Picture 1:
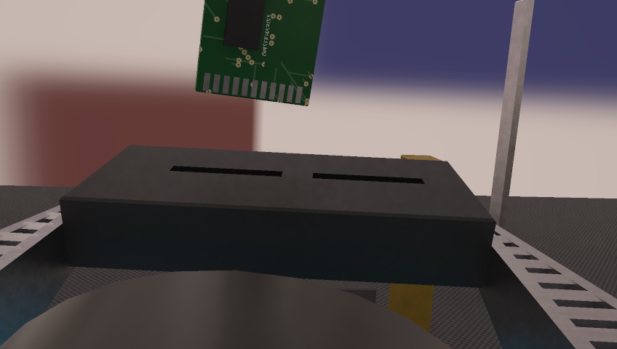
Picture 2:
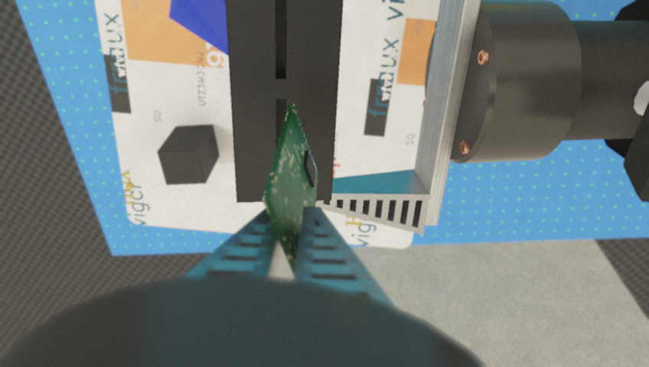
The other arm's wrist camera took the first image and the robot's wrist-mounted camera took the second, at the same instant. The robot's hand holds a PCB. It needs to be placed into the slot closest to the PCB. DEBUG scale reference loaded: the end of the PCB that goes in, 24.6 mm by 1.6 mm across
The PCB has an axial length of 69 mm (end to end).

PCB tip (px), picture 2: (303, 138)
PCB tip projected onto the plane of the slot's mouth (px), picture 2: (299, 115)
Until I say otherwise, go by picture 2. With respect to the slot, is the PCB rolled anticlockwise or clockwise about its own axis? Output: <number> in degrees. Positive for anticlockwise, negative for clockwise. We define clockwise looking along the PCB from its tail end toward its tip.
20
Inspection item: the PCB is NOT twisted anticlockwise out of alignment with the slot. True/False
False
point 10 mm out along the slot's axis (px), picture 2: (282, 145)
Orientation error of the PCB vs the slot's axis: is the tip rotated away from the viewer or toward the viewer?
away
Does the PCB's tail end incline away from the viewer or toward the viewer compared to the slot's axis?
toward
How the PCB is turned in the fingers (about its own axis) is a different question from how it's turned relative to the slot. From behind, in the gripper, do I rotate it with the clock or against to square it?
with
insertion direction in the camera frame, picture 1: [-0.05, 0.94, 0.34]
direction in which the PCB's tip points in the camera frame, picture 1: [-0.16, 0.96, 0.22]
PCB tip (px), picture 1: (253, 98)
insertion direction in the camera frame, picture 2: [-0.11, -0.51, 0.85]
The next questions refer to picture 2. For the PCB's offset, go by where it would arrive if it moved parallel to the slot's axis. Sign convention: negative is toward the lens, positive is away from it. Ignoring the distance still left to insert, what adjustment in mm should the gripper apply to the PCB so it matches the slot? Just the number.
6.3
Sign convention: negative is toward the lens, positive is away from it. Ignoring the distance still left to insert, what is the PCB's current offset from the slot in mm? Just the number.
-6.3
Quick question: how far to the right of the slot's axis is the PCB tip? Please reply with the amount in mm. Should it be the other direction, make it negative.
7.6
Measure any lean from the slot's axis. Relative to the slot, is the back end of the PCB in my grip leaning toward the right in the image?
No
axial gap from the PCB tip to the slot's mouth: 19.3 mm
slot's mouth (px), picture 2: (281, 133)
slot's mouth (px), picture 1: (226, 171)
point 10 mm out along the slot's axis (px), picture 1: (226, 130)
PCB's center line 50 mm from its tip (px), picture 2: (293, 209)
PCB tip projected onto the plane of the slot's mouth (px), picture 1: (252, 182)
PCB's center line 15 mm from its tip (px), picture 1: (263, 26)
